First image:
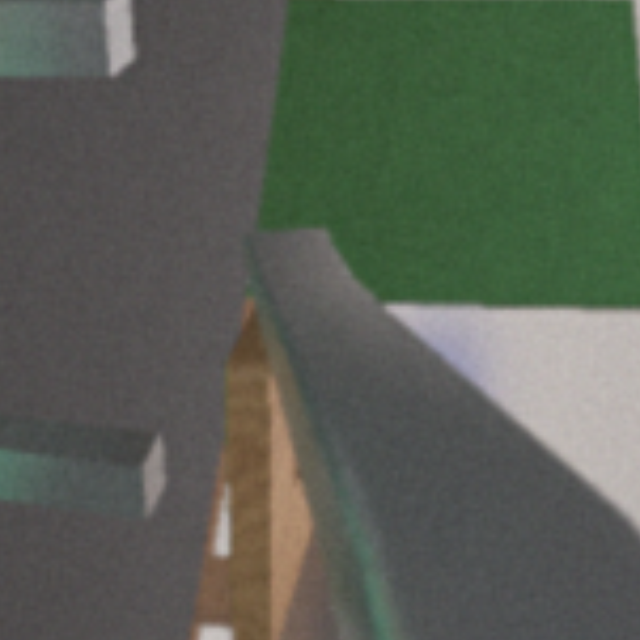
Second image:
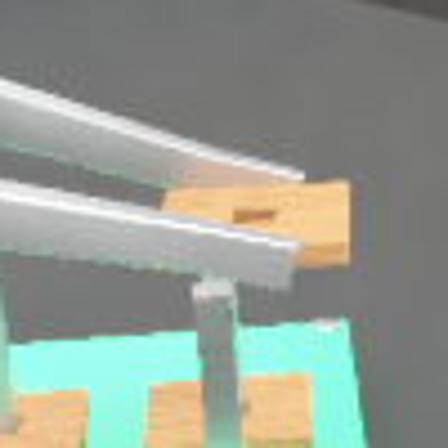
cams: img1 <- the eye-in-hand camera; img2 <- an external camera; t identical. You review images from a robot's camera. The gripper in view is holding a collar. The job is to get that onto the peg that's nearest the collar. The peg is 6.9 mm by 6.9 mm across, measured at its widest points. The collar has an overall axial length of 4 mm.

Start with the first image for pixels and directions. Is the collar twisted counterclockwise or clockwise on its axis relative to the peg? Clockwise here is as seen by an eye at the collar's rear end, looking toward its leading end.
Clockwise
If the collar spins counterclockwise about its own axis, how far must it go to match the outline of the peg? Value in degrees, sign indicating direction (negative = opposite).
3.3
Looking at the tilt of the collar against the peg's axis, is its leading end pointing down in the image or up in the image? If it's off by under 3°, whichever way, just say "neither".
neither
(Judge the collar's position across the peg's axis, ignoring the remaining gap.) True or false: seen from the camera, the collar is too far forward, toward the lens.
False
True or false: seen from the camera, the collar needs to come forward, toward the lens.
True
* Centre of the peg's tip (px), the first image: (154, 475)
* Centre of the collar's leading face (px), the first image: (262, 436)
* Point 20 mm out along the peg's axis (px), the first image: (339, 492)
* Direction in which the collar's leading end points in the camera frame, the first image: [-0.96, -0.01, 0.28]
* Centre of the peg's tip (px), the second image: (211, 290)
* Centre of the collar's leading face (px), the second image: (256, 237)
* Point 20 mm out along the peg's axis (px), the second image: (202, 191)
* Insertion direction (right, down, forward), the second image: [0.01, 0.93, 0.37]
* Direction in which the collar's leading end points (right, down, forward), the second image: [0.01, 0.93, 0.37]
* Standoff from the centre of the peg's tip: 10.0 mm
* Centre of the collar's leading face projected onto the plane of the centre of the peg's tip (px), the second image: (260, 286)
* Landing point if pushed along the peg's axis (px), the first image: (176, 428)
